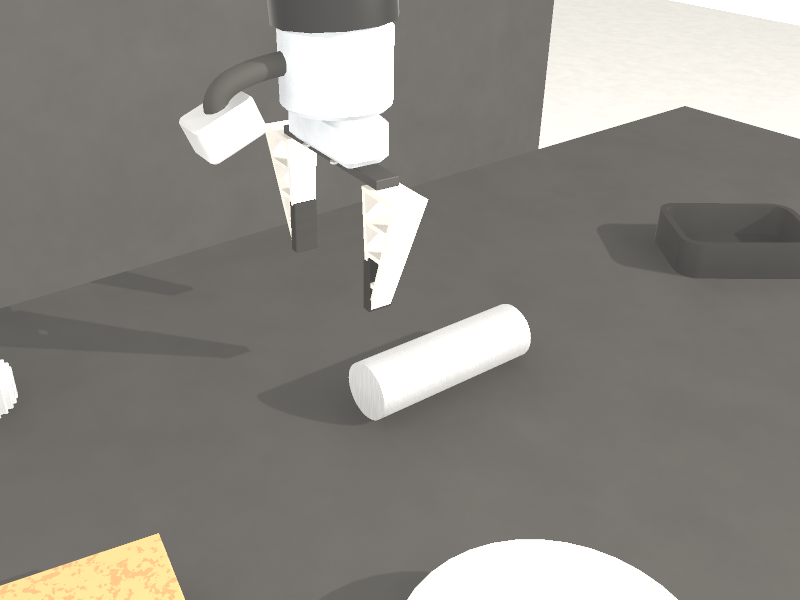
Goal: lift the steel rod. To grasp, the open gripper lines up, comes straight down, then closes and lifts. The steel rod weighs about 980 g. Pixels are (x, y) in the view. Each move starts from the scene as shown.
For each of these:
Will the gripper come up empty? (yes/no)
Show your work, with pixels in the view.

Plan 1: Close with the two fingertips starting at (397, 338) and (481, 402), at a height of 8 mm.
Way in: clear.
The fingers overlap it by 28 mm from their tips.
Width at the pads: 36 mm
Once gripped, the pads press on it head-on.
Weight: about 980 g
Center of mass: (443, 358), 0 mm horizontally from the middle of where it's gripped
The pads can hold that.
Answer: no

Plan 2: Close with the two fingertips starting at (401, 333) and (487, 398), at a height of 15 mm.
Way in: clear.
The fingers overlap it by 22 mm from their tips.
Width at the pads: 36 mm
Once gripped, the pads press on it head-on.
Weight: about 980 g
Center of mass: (443, 358), 1 mm horizontally from the middle of where it's gripped
The pads can hold that.
Answer: no
